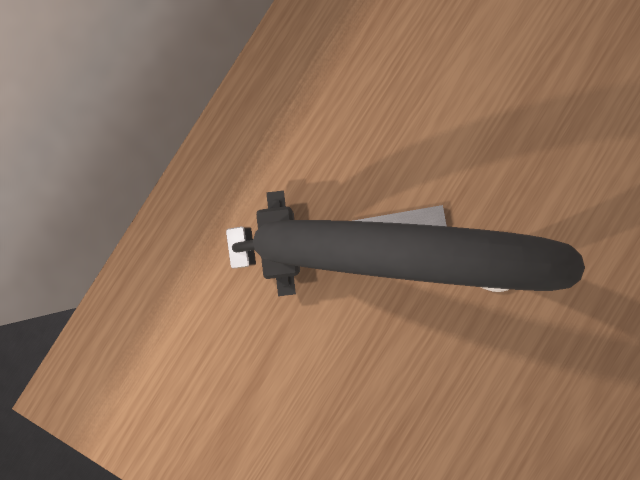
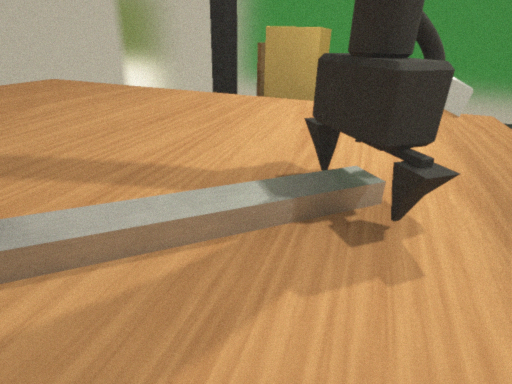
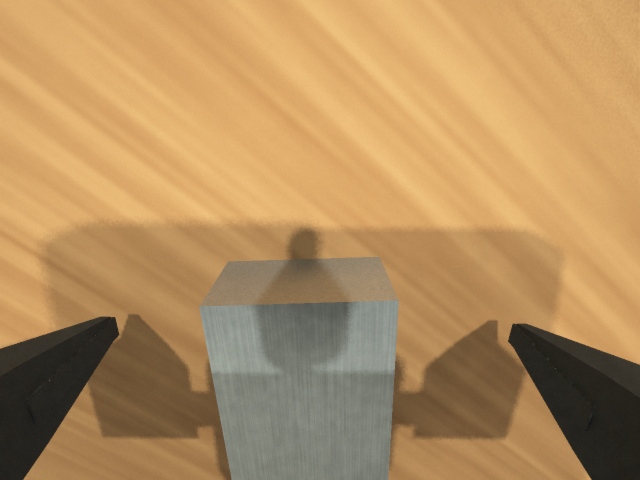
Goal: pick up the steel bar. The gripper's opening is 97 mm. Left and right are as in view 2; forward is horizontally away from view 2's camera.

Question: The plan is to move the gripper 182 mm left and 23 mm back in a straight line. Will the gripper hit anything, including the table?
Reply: Yes
